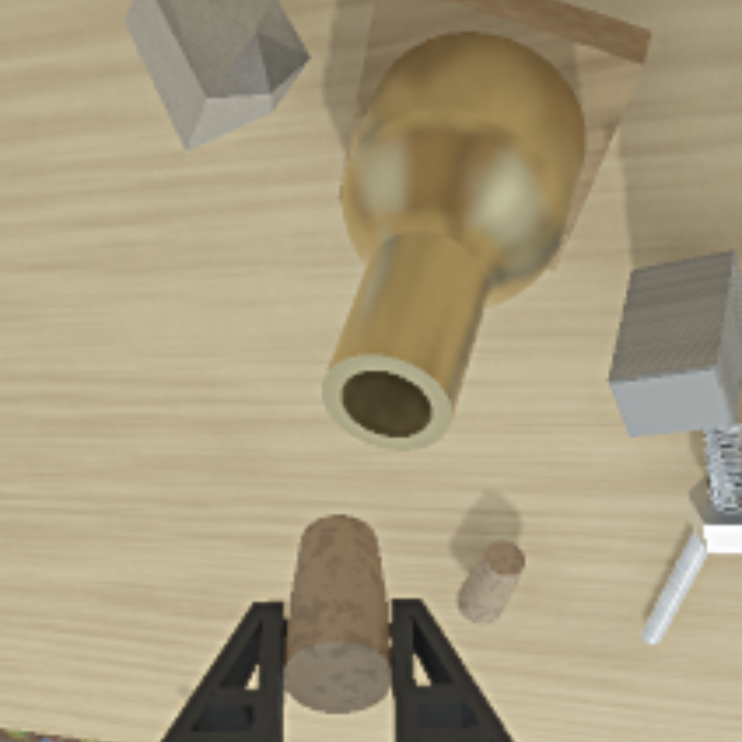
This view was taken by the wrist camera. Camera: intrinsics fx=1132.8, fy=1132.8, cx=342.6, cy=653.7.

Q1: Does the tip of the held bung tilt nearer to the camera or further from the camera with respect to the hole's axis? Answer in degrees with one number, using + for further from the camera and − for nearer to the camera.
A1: 16

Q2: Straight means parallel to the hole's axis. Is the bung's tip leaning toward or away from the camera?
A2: It's leaning away from the camera.

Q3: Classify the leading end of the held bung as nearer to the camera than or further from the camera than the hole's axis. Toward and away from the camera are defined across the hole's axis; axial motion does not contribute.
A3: further

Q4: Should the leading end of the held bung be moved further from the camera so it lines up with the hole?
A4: no

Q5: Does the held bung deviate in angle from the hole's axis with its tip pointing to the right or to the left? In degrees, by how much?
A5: 12° left

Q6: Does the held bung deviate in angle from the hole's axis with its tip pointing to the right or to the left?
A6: left
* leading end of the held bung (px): (339, 544)
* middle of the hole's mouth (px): (386, 405)
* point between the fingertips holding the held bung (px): (338, 613)
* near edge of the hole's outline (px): (396, 374)
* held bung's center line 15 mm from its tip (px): (338, 617)
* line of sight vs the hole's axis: 50°
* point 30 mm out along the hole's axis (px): (334, 559)
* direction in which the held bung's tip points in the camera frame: [0.00, -0.75, 0.67]
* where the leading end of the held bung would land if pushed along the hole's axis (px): (380, 420)
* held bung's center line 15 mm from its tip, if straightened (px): (310, 627)
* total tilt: 20°
